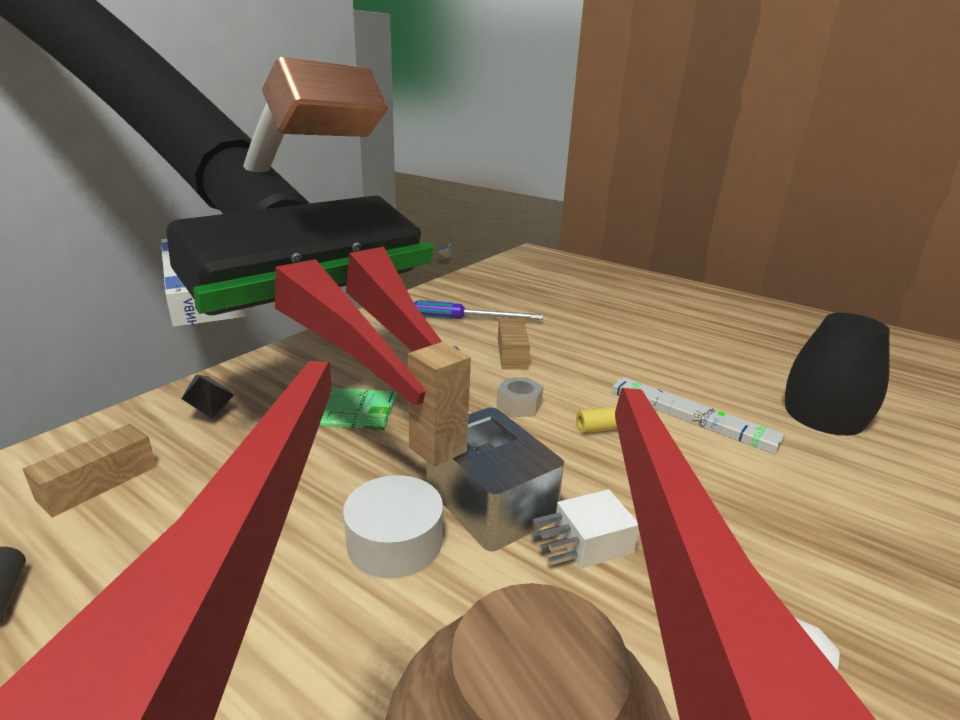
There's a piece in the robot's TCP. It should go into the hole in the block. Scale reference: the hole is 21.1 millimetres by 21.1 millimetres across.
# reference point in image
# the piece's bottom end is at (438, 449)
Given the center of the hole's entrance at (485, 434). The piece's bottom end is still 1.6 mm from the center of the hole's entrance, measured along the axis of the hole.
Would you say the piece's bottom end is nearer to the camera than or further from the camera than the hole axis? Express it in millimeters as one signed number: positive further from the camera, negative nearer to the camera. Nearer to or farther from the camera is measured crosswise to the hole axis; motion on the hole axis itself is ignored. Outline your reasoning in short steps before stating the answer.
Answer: Tip at (438, 449), hole at (485, 434)
Gap along the axis ≈ 1.6 mm
Pushed straight in, it lands at (438, 452)
Its miss has a component of 19.2 px nearer to the camera
Scale that way ≈ 1.22 px/mm
Offset = 19.2 / 1.22 = 15.7 mm
=> -15.7
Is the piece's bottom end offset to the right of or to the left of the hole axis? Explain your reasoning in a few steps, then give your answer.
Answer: Tip at (438, 449), hole at (485, 434)
Gap along the axis ≈ 1.6 mm
Pushed straight in, it lands at (438, 452)
Its miss has a component of 46.8 px to the left
Scale that way ≈ 2.1 px/mm
Offset = 46.8 / 2.1 = 22.3 mm
=> left
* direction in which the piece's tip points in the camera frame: [-0.04, 0.89, 0.46]
